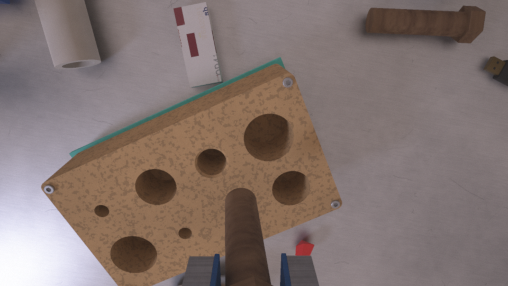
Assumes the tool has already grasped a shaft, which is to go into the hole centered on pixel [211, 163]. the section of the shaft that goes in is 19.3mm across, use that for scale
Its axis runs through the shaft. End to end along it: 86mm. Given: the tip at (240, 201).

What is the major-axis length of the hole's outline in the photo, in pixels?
29 px
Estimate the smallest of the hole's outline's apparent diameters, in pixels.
27 px
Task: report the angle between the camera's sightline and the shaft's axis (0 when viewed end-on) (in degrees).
32°
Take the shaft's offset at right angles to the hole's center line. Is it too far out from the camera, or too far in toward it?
Too far out from the camera, 10.5 mm.
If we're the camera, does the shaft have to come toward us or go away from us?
toward us
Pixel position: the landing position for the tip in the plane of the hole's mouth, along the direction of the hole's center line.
(238, 176)
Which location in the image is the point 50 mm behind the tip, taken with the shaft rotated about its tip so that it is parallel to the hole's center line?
(245, 257)
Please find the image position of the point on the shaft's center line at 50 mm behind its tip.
(245, 259)
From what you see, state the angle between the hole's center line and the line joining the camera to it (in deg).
24°
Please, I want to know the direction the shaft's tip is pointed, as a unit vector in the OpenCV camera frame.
[-0.09, -0.37, 0.93]
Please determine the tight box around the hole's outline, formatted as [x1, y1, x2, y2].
[196, 149, 226, 176]
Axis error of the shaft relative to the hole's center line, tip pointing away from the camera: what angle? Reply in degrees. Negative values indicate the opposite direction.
-1
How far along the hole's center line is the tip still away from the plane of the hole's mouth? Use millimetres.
34.3 mm
